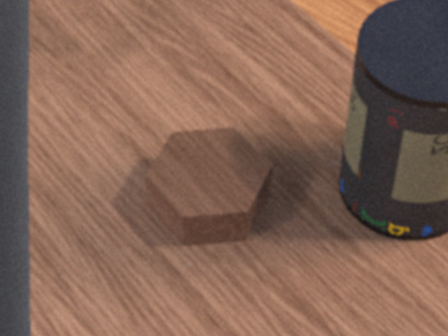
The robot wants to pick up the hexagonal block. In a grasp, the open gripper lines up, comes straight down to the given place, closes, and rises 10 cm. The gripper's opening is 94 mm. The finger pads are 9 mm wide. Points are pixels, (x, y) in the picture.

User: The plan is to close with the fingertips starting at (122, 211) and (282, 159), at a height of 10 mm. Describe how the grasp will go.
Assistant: It's held firmly, and lifts cleanly.
